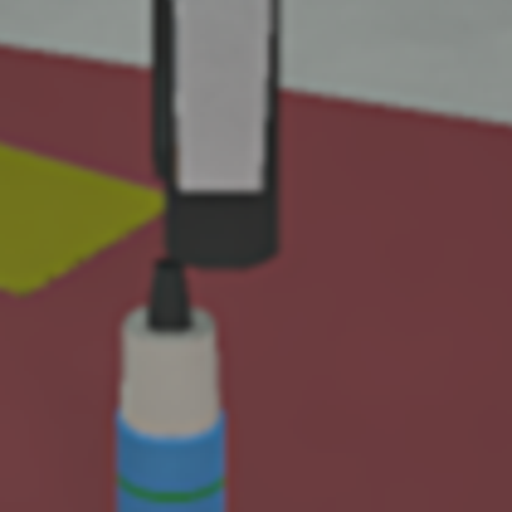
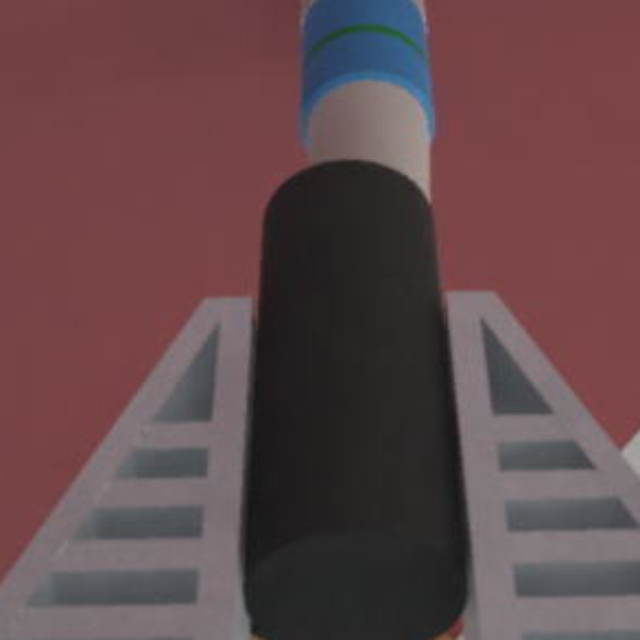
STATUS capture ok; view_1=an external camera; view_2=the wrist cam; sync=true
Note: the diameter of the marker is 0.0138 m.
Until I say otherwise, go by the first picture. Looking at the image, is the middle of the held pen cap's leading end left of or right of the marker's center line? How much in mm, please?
right, 7.4 mm
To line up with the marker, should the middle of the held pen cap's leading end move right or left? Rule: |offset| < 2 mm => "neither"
left
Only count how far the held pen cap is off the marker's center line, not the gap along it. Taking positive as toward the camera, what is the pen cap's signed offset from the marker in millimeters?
-2.6 mm
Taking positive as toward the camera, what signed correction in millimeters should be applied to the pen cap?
+2.6 mm
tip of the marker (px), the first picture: x=169, y=263
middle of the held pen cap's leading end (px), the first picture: x=222, y=247
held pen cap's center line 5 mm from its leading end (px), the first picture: x=221, y=215
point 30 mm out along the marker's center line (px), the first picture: x=167, y=68
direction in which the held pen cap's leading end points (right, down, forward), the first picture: [0.08, 0.92, 0.38]
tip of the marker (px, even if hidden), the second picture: x=373, y=274
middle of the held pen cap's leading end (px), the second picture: x=348, y=226
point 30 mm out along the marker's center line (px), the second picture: x=383, y=516
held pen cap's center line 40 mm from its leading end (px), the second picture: x=354, y=578
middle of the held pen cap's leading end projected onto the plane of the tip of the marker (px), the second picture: x=348, y=217
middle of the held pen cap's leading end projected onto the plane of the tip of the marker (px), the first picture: x=222, y=255
